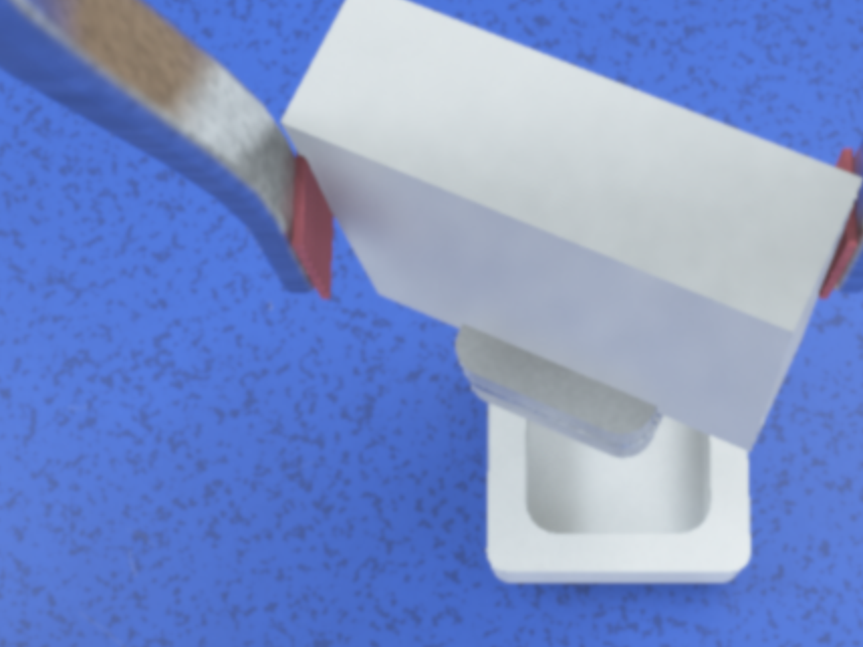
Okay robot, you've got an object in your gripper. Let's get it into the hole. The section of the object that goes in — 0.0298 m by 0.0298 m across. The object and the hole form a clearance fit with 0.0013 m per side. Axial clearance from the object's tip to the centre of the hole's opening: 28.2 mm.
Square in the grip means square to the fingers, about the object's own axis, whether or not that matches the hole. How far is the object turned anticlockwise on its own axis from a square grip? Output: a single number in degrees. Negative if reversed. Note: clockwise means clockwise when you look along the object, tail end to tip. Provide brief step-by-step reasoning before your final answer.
Across its tip, its midline runs from (506, 309) to (675, 381)
Square in the fingers, that would run from (497, 347) to (683, 343)
So it's rolled about 25° clockwise
=> -25
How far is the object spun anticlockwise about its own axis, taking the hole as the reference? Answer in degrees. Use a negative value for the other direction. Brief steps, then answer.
Across its tip, its midline runs from (506, 309) to (675, 381)
Matched to the hole, that would run from (497, 347) to (683, 343)
So it's rolled about 25° clockwise
=> -25
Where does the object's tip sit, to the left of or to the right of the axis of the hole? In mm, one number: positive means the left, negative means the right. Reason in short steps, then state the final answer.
Tip at (590, 345), hole at (617, 443)
Gap along the axis ≈ 28.2 mm
Pushed straight in, it lands at (588, 401)
Its miss has a component of 33.2 px to the left
Scale that way ≈ 5.68 px/mm
Offset = 33.2 / 5.68 = 5.8 mm
=> 5.8
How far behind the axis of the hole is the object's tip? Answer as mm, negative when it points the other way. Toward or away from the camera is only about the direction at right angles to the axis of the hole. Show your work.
Tip at (590, 345), hole at (617, 443)
Gap along the axis ≈ 28.2 mm
Pushed straight in, it lands at (588, 401)
Its miss has a component of 39.2 px away from the viewer
Scale that way ≈ 5.48 px/mm
Offset = 39.2 / 5.48 = 7.2 mm
=> 7.2
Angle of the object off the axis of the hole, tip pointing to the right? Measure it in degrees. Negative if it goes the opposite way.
3
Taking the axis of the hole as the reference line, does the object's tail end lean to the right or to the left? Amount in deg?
Left, 3°
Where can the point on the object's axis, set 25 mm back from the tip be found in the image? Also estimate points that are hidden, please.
(581, 276)
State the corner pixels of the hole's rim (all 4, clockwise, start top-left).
(526, 355), (708, 355), (712, 534), (524, 534)
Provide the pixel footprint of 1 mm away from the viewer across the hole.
5.5
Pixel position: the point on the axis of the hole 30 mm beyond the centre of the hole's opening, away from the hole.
(625, 389)
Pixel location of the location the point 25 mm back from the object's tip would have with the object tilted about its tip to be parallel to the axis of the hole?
(593, 277)
